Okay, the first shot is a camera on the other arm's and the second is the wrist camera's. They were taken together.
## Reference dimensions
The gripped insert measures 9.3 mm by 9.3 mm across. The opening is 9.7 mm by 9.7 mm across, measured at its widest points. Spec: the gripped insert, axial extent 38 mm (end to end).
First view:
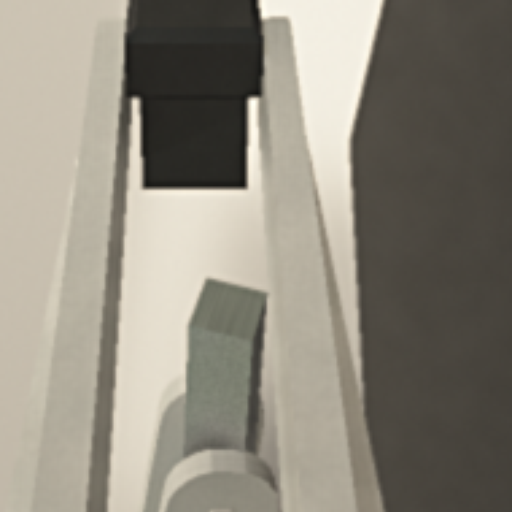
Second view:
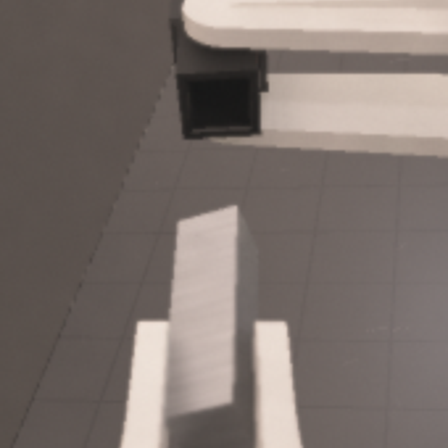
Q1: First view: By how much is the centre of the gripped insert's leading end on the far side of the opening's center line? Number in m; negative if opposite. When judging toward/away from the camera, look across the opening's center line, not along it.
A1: 0.0003
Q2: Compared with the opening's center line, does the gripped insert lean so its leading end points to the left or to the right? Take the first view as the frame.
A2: Right
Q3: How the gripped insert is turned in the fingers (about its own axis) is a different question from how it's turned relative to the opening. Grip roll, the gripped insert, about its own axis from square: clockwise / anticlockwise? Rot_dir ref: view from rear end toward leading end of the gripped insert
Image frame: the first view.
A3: Anticlockwise
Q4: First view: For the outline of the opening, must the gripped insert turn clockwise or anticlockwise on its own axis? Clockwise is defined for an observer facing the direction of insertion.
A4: Clockwise
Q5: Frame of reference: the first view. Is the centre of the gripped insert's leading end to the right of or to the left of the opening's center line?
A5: Right
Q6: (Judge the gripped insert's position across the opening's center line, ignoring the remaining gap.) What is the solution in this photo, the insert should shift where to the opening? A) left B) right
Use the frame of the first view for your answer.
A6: A
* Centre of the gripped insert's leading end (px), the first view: (228, 308)
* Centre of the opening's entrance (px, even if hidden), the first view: (194, 155)
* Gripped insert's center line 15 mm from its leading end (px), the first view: (224, 382)
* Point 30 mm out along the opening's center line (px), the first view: (195, 324)
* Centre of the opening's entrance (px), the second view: (219, 105)
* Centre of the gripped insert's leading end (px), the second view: (218, 235)
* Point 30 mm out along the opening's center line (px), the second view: (217, 225)
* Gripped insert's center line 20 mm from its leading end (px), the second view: (214, 331)
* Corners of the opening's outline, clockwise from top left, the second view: (187, 83), (246, 79), (250, 127), (193, 130)
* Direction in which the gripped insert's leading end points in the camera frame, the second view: [0.04, -0.63, 0.78]
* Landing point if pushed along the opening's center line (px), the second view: (220, 128)
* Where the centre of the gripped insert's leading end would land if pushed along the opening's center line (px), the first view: (230, 154)
